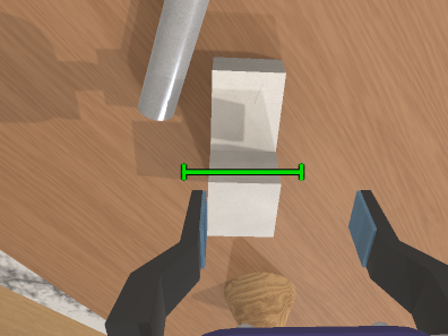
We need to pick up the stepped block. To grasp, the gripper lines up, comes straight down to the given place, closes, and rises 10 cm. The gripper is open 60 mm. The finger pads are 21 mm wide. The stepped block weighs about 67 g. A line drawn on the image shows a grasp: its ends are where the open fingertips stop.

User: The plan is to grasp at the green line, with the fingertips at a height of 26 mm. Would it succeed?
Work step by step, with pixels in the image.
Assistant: Open fingertips: [183, 171] and [301, 171]
Way in: clear.
The fingers overlap it by 13 mm from their tips.
Width at the pads: 34 mm
Once gripped, the pads press on it head-on.
Weight: about 67 g
Center of mass: [242, 158], 1 mm horizontally from the middle of where it's gripped
The pads can hold that.
Answer: Yes
